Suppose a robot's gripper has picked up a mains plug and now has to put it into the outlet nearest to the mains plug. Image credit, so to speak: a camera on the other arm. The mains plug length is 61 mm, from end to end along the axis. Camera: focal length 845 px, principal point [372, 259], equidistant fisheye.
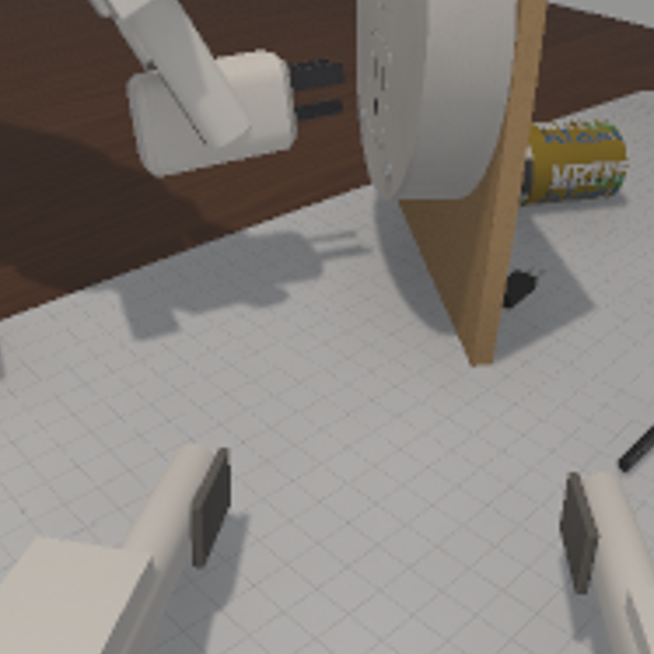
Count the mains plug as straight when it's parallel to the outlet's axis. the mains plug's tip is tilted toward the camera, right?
no
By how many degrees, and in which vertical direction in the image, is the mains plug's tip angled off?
10° up
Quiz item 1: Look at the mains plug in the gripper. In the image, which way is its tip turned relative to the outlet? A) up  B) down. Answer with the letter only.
A
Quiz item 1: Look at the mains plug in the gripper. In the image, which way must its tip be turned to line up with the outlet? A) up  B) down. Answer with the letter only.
B
